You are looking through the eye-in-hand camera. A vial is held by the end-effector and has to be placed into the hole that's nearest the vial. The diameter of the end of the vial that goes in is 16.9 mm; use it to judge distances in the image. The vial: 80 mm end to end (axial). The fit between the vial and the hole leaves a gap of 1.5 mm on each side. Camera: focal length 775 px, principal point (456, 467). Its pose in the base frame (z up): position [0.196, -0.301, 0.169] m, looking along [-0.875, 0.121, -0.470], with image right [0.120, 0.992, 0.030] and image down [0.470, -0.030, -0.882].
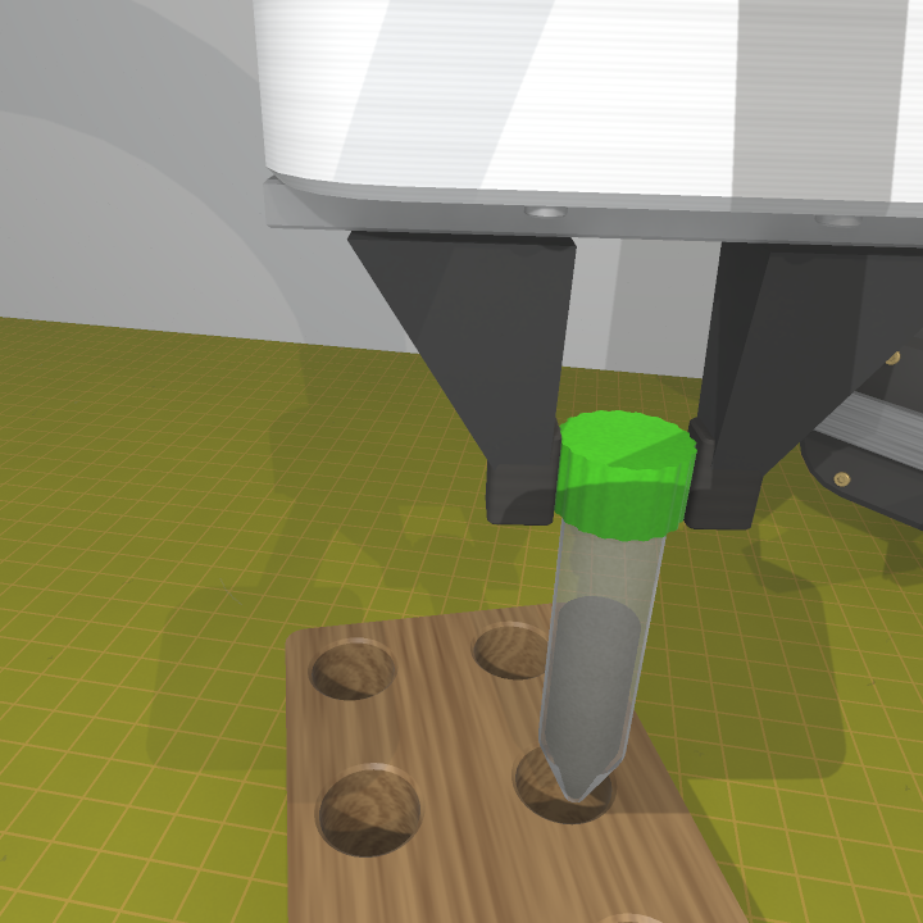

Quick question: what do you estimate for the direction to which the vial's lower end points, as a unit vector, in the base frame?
[0.00, 0.00, -1.00]

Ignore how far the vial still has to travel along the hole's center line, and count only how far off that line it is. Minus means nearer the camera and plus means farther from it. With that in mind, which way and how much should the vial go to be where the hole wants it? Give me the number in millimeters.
+3 mm

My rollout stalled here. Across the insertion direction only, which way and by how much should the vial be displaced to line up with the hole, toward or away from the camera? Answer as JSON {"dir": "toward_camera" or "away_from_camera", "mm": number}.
{"dir": "away_from_camera", "mm": 3}

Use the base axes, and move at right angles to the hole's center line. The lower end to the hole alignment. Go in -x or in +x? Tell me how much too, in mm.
-x, 4 mm

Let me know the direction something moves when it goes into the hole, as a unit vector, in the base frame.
[0.00, 0.00, -1.00]

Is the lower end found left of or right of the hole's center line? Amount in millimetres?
Right, 2 mm

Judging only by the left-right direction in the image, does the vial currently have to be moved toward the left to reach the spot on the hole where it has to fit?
Yes

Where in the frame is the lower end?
(573, 793)

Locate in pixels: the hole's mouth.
(563, 778)

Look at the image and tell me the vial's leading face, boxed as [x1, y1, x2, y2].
[563, 785, 584, 802]

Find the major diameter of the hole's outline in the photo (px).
98 px

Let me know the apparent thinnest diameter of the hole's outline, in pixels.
77 px

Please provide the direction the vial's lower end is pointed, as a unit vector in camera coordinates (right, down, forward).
[-0.03, 0.88, 0.47]

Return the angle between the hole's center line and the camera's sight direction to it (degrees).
41.0°

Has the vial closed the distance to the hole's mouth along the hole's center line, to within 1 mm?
Yes

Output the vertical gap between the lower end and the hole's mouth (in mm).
0 mm

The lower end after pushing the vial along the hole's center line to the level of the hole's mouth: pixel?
(573, 794)
